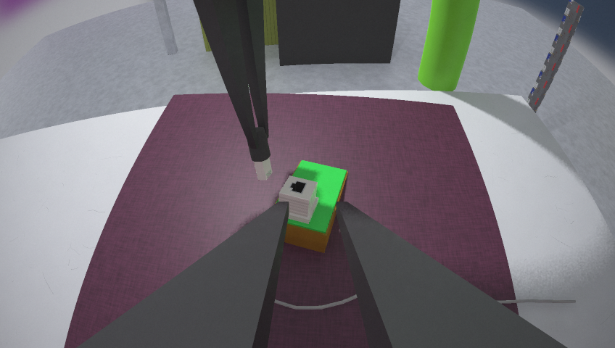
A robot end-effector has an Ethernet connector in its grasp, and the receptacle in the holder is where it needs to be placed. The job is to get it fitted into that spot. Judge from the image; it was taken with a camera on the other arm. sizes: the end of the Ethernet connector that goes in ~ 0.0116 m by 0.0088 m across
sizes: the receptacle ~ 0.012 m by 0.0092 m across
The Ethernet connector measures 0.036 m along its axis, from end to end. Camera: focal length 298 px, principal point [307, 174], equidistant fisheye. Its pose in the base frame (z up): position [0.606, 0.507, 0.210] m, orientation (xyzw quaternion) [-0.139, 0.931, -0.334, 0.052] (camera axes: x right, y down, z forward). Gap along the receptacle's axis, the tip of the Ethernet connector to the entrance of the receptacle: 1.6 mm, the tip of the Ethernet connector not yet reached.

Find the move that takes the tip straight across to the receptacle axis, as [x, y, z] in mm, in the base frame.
[-26.1, 0.5, 0.1]

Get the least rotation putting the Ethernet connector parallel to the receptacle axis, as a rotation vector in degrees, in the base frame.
[-4, -14, -4]

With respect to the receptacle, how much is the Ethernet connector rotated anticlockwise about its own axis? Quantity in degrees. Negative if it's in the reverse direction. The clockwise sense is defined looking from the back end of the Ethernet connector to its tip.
0

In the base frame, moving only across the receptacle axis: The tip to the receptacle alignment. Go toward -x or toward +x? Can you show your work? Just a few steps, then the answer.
Move to the right ≈ 24.4 mm, along [-0.94, -0.32, -0.09]
Move further from the camera ≈ -9.0 mm, along [0.33, -0.91, -0.27]
x: 24.4 × -0.94 + -9.0 × 0.33 = -25.9 mm
=> -x

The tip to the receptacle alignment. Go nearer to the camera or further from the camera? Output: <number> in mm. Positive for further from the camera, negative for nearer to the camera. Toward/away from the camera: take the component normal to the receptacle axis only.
-9.0

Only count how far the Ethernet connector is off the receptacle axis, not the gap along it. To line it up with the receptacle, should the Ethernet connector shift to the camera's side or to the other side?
the camera's side

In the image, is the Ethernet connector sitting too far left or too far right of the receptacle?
Left

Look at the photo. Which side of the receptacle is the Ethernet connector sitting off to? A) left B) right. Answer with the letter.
A

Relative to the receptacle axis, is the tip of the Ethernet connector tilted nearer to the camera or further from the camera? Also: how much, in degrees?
9 degrees nearer
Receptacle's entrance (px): [298, 187]
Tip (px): [265, 176]
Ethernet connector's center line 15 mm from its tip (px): [261, 157]
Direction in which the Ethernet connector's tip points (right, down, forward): [0.14, 0.89, 0.44]
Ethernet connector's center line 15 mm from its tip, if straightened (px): [265, 159]
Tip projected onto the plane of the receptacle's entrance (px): [265, 178]
